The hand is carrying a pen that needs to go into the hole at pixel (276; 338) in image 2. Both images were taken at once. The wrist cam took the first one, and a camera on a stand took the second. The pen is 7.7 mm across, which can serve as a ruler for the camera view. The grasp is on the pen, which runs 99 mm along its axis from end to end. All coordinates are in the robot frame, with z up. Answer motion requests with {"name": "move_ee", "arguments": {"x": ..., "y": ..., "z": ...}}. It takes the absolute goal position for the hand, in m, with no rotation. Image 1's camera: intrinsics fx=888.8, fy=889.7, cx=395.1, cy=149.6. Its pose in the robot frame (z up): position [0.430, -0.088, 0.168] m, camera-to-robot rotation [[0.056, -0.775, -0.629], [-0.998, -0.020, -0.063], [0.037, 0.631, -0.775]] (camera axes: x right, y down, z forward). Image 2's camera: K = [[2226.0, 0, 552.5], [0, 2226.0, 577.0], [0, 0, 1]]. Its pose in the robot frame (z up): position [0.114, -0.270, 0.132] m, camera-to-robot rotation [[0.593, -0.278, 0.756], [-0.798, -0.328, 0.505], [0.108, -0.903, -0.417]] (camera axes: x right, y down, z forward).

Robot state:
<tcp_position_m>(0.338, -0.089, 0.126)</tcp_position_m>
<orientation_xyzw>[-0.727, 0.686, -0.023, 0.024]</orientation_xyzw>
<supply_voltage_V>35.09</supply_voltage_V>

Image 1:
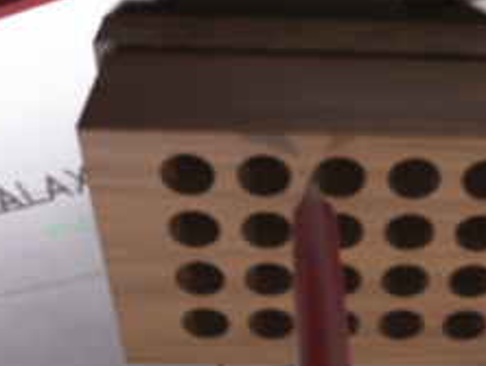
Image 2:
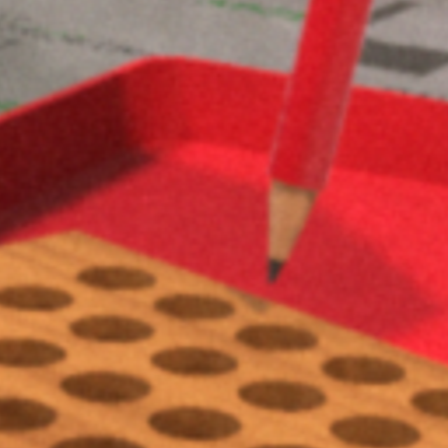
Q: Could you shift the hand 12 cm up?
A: {"name": "move_ee", "arguments": {"x": 0.338, "y": -0.089, "z": 0.246}}
